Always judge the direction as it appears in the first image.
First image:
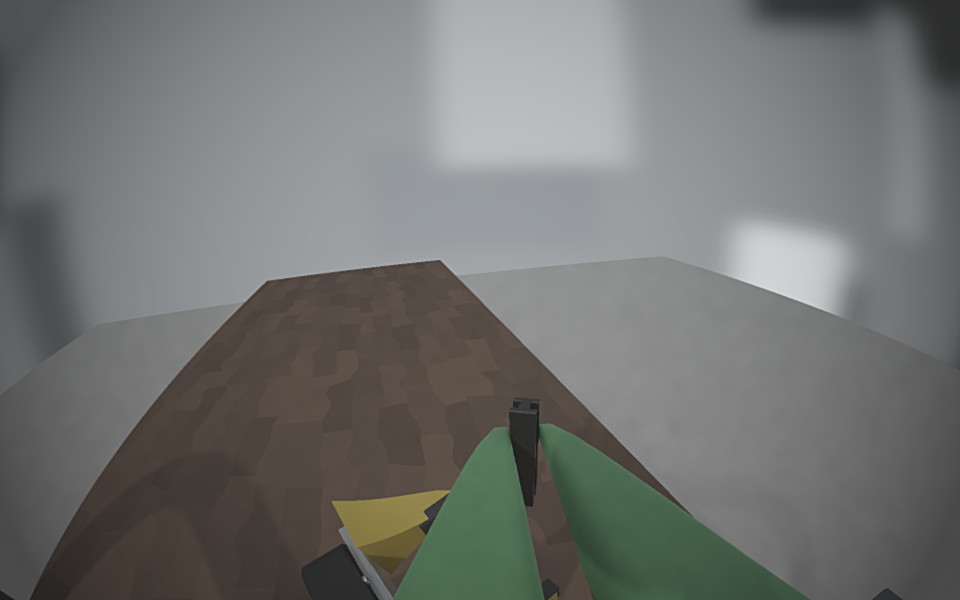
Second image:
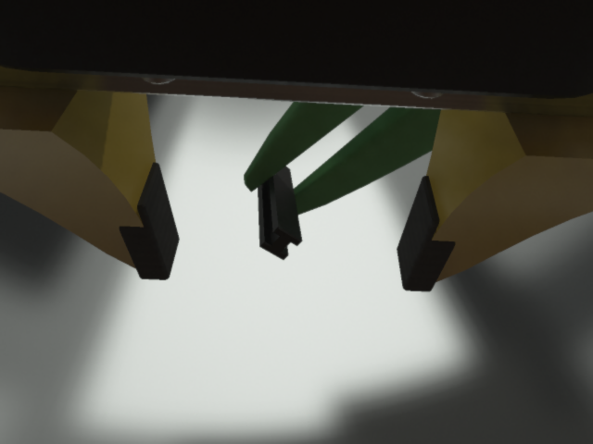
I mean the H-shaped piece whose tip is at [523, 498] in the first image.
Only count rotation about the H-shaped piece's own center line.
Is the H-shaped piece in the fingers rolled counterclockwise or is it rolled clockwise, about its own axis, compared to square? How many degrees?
17° clockwise
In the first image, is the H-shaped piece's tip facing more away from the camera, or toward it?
away
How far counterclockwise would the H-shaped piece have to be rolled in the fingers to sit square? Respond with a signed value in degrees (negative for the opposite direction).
17
